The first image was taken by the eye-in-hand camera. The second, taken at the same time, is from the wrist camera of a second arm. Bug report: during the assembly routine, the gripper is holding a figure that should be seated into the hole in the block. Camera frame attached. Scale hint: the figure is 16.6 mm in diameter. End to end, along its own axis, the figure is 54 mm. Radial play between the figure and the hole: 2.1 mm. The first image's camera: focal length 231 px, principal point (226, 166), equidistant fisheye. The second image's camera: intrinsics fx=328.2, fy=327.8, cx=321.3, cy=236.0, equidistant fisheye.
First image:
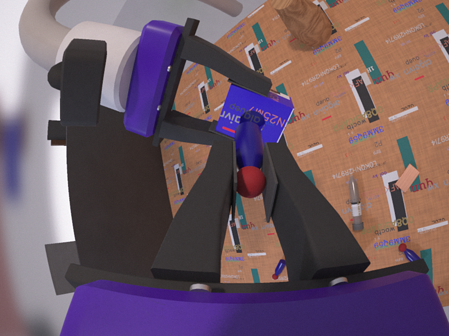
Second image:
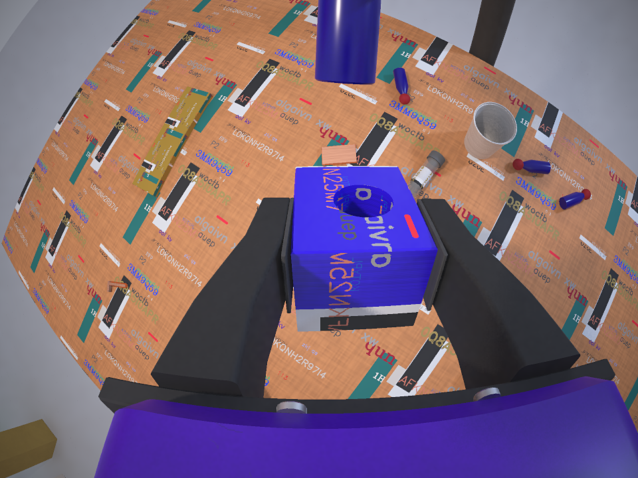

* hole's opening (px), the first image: (252, 122)
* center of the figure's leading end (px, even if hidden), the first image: (248, 133)
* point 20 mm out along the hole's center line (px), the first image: (250, 132)
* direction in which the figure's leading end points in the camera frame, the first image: [0.06, -0.60, 0.80]
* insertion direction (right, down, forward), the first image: [0.17, -0.52, 0.84]
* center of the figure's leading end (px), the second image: (344, 81)
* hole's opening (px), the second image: (363, 199)
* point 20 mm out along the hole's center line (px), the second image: (367, 145)
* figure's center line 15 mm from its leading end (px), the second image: (348, 29)
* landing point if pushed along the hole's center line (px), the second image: (340, 204)
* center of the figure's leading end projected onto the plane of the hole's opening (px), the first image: (252, 112)
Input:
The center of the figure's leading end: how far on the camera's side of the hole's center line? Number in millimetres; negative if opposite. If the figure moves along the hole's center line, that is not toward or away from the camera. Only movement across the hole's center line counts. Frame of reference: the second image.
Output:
4.0
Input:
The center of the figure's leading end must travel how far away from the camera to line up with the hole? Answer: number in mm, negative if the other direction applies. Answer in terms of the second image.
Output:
4.0
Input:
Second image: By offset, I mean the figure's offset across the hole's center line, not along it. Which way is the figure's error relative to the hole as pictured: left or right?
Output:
Left
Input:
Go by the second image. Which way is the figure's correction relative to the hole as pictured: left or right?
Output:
Right
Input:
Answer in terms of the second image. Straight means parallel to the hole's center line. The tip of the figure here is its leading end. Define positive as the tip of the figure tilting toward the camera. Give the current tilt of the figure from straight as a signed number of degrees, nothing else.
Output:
8
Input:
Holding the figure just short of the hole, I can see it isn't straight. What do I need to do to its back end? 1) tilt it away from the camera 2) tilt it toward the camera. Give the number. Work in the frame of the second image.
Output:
2
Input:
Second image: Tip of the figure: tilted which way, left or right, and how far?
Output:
2° to the left
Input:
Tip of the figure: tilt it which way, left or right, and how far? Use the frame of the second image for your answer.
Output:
2° to the right
